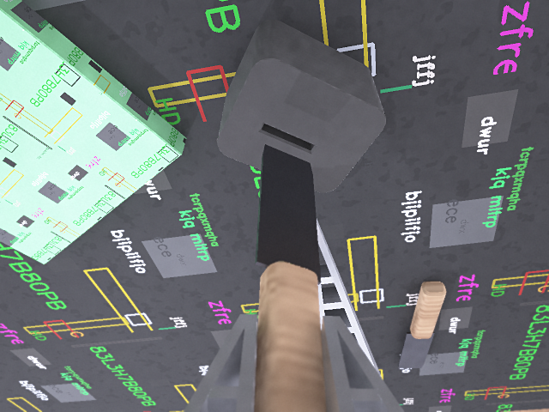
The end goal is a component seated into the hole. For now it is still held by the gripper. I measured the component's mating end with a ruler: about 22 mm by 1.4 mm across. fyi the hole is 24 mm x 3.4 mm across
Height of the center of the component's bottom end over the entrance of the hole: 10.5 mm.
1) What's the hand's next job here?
It's lined up and straight, so guide it straight in.
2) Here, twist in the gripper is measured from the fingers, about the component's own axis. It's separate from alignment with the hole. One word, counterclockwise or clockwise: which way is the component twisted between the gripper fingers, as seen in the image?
clockwise
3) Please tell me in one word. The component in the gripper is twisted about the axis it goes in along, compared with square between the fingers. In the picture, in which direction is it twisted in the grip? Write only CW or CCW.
CW
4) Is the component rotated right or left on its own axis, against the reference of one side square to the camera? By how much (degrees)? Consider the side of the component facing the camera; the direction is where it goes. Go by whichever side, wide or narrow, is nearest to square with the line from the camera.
right, 28.0 degrees
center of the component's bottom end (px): (287, 154)
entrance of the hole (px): (288, 138)
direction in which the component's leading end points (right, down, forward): [0.01, -0.68, 0.73]
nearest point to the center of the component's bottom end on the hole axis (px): (288, 153)
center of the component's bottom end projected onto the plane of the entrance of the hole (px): (287, 139)
